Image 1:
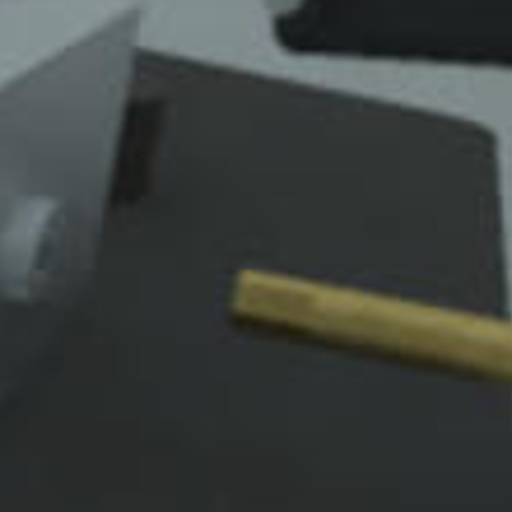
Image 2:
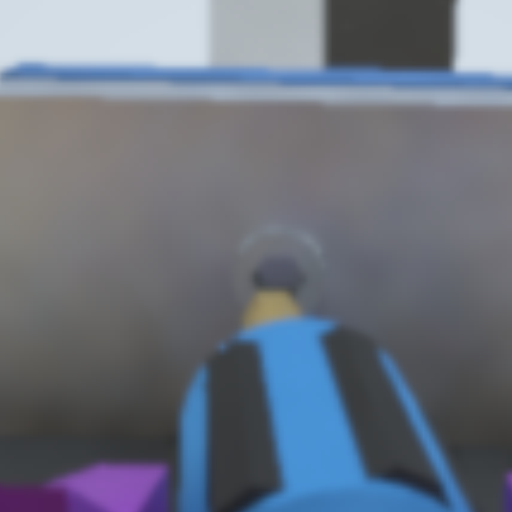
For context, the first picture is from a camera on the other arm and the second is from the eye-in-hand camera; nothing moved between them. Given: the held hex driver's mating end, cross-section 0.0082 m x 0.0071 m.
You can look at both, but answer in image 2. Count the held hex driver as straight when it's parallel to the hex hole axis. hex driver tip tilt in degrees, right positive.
-5

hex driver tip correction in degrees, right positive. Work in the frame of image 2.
5

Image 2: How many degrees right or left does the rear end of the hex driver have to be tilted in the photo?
5° left.

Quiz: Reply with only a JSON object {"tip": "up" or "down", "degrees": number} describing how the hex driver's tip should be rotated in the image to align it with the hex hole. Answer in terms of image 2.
{"tip": "up", "degrees": 2}

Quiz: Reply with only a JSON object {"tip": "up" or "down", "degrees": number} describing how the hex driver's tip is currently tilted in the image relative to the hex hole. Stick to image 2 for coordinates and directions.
{"tip": "down", "degrees": 2}

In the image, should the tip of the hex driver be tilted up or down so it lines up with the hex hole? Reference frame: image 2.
up
